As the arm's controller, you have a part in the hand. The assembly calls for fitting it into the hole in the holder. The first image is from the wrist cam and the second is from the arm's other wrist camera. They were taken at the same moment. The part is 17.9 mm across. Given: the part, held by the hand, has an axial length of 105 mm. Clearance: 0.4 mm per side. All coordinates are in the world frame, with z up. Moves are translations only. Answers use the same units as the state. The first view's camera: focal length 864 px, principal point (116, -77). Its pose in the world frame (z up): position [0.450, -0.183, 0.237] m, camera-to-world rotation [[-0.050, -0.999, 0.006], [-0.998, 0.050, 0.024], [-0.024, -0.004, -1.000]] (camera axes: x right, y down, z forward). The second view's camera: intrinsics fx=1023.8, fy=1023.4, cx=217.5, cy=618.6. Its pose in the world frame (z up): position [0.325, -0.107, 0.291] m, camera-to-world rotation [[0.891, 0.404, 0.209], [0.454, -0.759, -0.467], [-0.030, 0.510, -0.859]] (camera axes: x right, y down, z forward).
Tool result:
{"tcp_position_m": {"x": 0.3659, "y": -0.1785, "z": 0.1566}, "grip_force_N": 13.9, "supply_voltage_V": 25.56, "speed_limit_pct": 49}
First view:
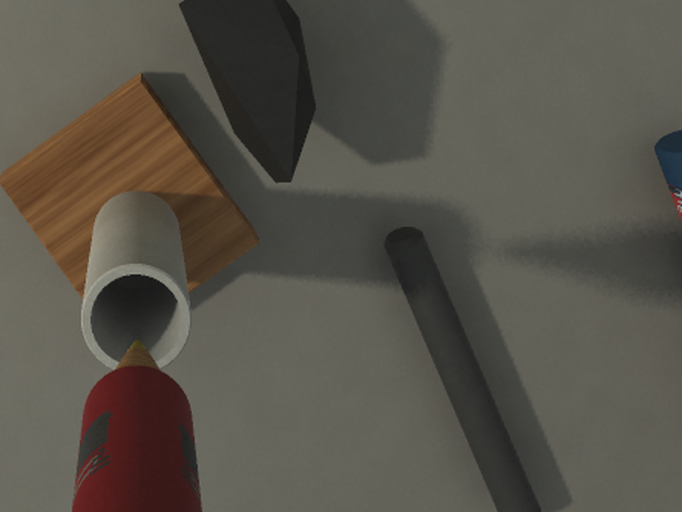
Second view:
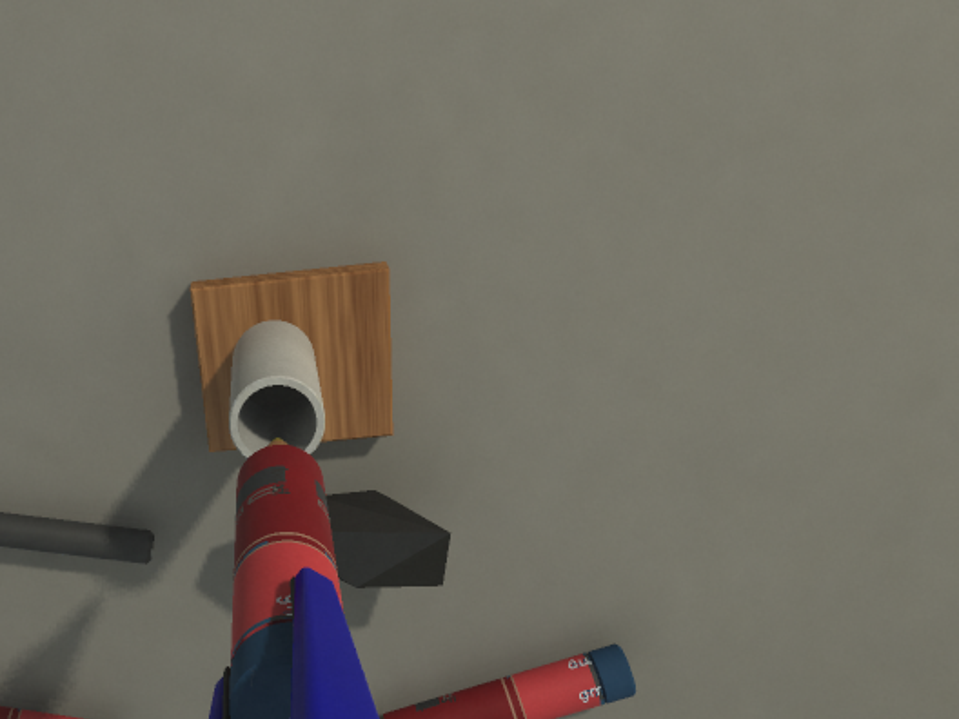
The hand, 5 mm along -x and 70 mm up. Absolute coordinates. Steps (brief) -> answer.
Now at {"x": 0.3659, "y": -0.1785, "z": 0.1566}
Move by {"x": -0.0050, "y": 0.0000, "z": 0.0700}
x: 0.3659 - 0.0050 = 0.3609
y: -0.1785 + 0.0000 = -0.1785
z: 0.1566 + 0.0700 = 0.2266
Final answer: {"x": 0.3609, "y": -0.1785, "z": 0.2266}

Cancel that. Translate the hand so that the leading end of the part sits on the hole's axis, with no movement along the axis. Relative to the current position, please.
{"x": -0.0001, "y": 0.0003, "z": 0.0000}

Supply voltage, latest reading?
25.56 V
